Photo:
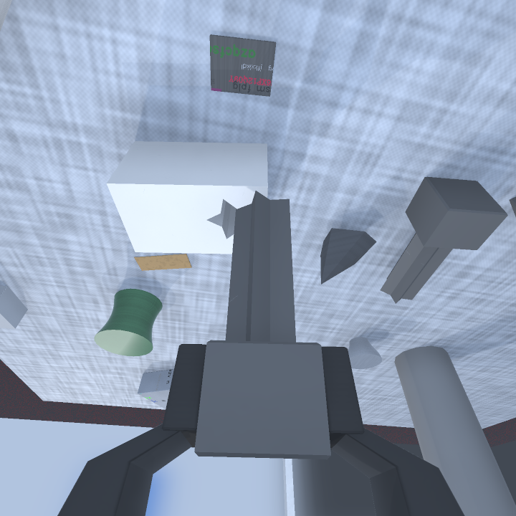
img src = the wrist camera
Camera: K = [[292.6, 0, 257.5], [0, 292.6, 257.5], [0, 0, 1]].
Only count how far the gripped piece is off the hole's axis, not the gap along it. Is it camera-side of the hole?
Yes.
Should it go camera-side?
No.
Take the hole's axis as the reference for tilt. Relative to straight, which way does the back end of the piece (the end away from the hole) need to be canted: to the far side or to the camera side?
Camera side
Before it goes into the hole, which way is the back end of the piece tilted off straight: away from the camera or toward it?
The back end is tilted 11.8° away from the camera.
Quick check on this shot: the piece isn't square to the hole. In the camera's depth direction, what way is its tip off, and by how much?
Toward the camera, 11.8°
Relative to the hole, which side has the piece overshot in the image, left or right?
Right
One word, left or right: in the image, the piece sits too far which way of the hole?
right
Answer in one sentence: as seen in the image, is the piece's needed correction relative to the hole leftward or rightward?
Its needed correction is leftward.
